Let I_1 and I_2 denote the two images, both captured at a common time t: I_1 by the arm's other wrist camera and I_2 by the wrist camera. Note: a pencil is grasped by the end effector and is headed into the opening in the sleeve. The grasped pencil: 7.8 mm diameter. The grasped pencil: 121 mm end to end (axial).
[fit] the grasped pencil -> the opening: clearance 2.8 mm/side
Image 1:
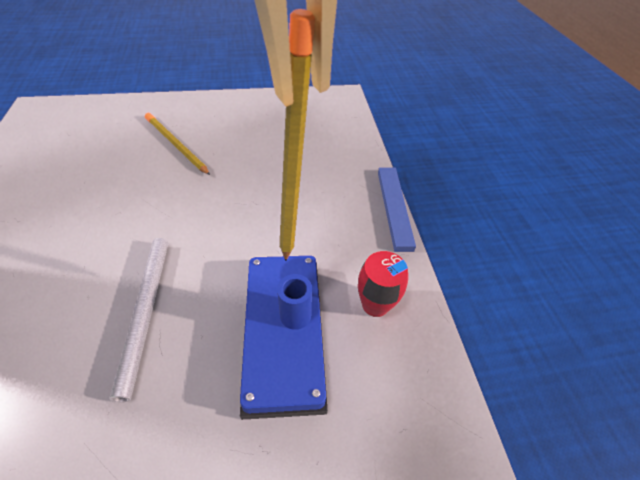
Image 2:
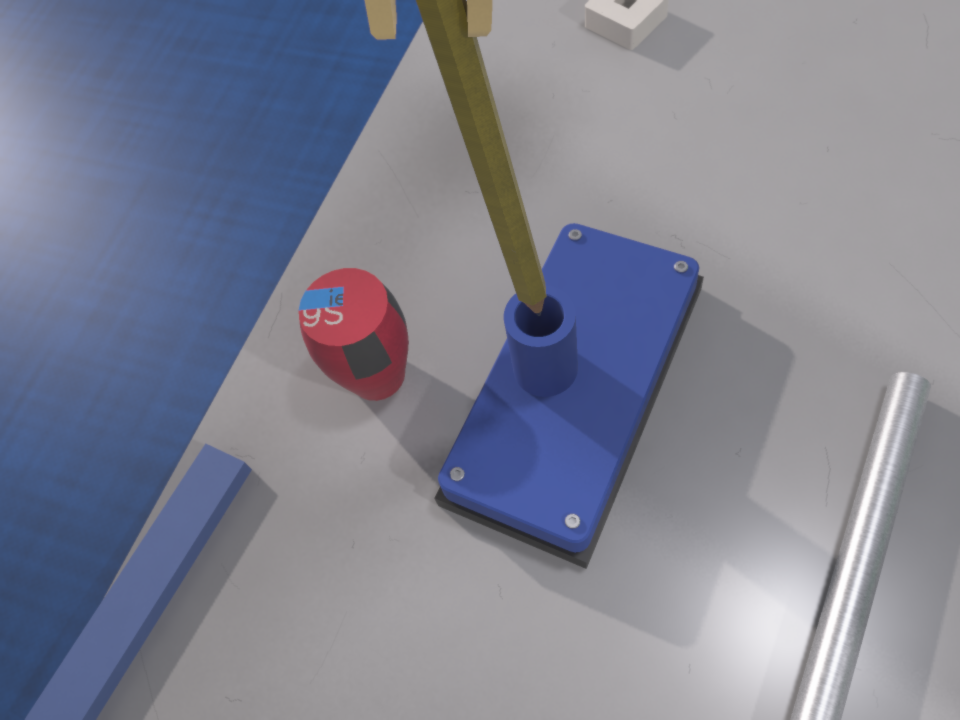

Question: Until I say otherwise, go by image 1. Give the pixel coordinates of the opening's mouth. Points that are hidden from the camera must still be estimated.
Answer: (294, 288)

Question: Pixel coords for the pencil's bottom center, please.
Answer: (285, 260)

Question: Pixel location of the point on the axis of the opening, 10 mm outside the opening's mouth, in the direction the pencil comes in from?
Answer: (294, 278)

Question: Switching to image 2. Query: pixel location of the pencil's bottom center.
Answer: (539, 314)

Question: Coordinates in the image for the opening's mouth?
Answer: (539, 315)

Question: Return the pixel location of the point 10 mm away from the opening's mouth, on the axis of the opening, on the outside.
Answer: (537, 295)

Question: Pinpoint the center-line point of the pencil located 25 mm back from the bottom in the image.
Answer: (522, 260)

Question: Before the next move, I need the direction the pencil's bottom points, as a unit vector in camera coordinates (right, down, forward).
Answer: [0.22, 0.44, 0.87]

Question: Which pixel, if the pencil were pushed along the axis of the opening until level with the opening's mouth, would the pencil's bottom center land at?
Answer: (542, 344)

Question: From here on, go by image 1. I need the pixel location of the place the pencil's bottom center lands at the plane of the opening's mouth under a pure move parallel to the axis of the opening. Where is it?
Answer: (286, 276)

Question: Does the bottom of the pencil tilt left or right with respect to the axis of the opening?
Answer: left

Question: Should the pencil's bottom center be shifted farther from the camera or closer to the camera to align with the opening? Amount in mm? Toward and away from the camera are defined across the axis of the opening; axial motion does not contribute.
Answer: 8 mm closer

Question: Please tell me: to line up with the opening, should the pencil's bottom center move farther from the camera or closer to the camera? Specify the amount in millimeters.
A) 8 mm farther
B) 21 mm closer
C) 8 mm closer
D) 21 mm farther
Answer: C

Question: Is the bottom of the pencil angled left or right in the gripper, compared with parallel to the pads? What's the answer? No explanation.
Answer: left

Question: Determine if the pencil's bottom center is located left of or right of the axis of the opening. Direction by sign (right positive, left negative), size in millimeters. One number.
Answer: -4

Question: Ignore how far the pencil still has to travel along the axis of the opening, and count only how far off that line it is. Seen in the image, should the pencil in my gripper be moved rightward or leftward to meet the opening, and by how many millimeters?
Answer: Rightward, 4 mm

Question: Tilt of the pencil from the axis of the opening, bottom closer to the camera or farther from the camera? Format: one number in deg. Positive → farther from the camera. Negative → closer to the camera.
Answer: -3

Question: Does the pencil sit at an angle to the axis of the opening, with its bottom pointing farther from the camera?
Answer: no
